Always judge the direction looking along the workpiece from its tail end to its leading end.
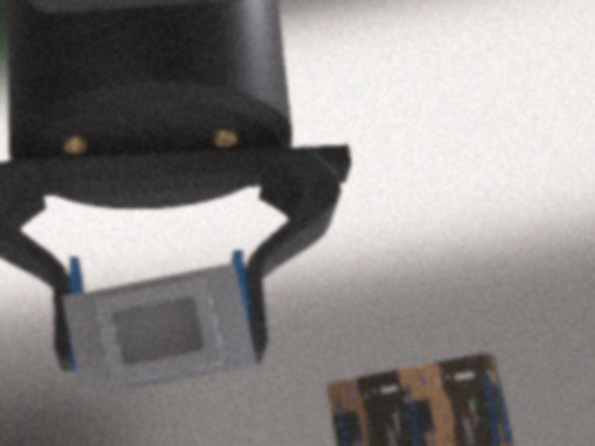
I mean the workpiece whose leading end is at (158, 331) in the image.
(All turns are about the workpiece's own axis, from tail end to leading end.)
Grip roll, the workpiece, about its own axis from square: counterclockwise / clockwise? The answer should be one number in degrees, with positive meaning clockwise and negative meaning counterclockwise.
9

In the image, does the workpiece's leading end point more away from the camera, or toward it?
toward
